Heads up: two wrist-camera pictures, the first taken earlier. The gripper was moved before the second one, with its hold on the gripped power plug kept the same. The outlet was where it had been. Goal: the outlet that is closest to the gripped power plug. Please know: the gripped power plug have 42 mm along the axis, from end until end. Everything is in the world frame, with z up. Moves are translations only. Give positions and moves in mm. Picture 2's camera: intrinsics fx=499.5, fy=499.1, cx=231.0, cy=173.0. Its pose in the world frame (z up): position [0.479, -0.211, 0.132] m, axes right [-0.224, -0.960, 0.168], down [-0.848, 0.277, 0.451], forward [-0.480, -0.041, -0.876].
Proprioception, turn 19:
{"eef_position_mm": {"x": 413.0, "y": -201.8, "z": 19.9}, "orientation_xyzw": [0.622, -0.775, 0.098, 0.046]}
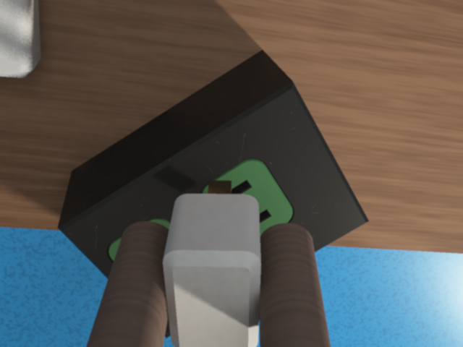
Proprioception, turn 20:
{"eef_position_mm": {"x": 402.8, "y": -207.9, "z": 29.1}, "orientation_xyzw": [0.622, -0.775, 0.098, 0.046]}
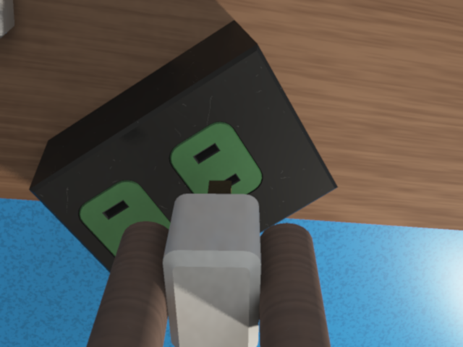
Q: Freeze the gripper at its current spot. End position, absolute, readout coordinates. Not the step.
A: {"x": 402.8, "y": -207.9, "z": 29.1}
